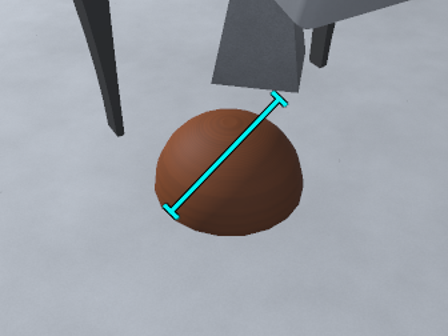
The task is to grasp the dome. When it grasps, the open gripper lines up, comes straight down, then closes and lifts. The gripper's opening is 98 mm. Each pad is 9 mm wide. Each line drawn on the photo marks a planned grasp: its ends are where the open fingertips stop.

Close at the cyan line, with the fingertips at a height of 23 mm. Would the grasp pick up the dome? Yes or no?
No
